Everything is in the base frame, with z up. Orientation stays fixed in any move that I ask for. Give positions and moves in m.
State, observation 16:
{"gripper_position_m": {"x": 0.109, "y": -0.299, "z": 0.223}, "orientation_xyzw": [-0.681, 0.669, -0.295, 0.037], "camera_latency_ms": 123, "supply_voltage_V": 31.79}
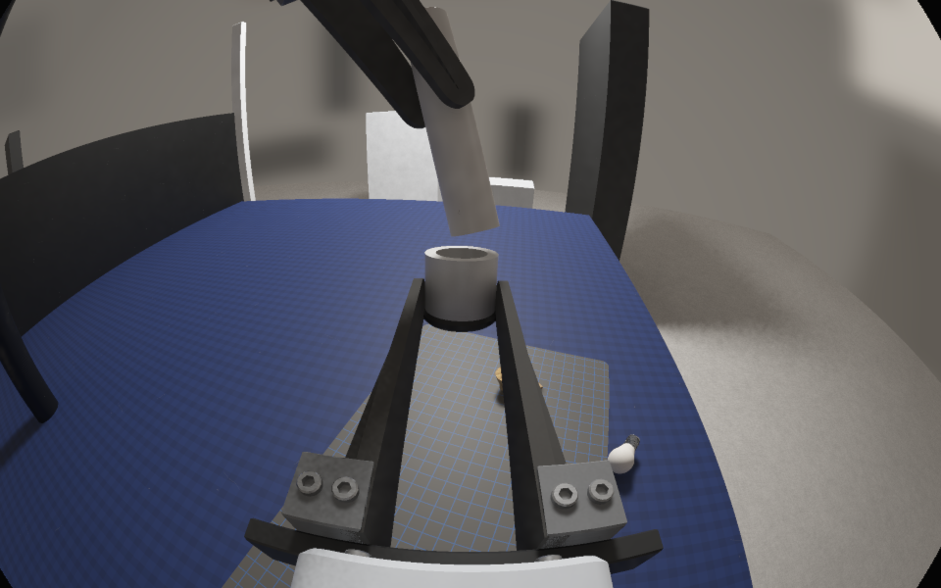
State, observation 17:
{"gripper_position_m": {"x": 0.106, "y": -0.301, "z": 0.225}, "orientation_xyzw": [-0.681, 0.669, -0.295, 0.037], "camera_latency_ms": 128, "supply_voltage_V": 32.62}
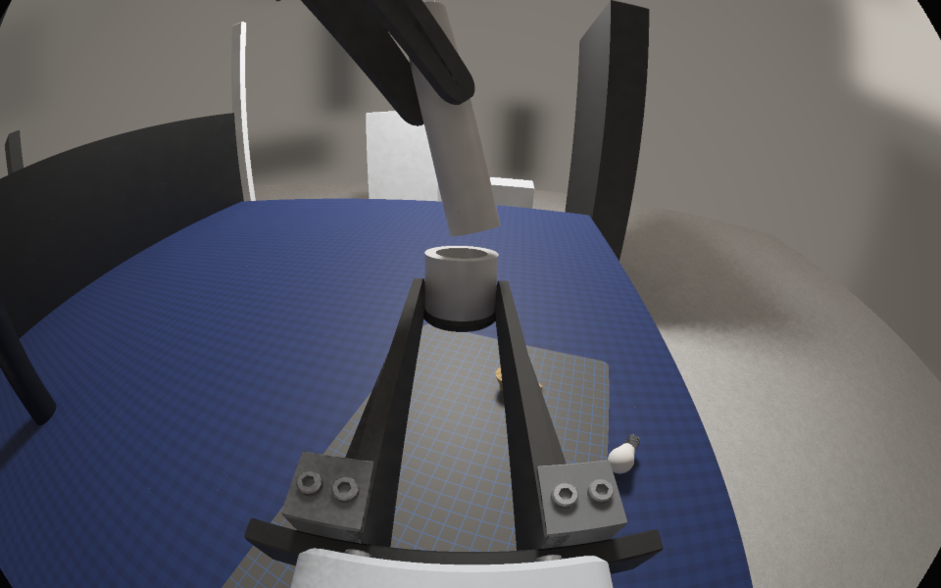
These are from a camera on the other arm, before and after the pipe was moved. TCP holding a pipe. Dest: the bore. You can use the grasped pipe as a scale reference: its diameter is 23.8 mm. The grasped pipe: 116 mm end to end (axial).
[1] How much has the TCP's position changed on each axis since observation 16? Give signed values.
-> {"x": -0.003, "y": -0.002, "z": 0.002}
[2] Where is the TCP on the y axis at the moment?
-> -0.301
